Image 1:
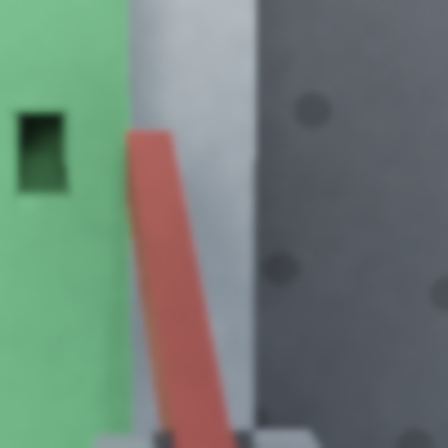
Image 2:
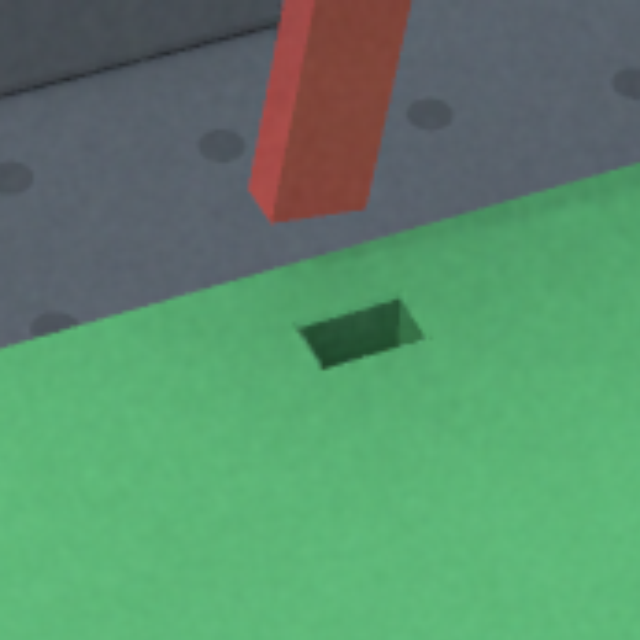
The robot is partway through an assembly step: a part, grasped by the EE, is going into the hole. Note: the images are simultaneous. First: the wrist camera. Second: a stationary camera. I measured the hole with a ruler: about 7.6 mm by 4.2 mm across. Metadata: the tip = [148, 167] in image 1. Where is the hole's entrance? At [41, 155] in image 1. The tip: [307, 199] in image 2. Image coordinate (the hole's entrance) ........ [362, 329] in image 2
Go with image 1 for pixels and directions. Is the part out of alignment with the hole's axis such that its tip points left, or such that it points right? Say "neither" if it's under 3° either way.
neither
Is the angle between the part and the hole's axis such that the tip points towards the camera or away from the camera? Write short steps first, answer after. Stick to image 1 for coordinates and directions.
If it were straight, the part would be seen about 20° from end-on
It's seen about 30° from end-on
Its tail end leans 30 - 20 = 10° away from the camera, so its tip points towards the camera
Final answer: towards
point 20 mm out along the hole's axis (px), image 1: [41, 242]
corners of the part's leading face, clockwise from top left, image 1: [126, 130], [171, 129], [170, 203], [126, 204]
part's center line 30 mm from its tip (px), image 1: [184, 374]
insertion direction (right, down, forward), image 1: [0.04, -0.25, 0.97]
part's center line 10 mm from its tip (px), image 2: [332, 75]
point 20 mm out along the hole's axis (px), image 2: [376, 98]
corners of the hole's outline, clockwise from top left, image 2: [298, 324], [400, 294], [426, 334], [324, 365]
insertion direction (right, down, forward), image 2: [-0.02, 0.56, 0.83]
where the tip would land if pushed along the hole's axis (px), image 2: [305, 243]
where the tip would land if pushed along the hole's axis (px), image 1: [146, 151]
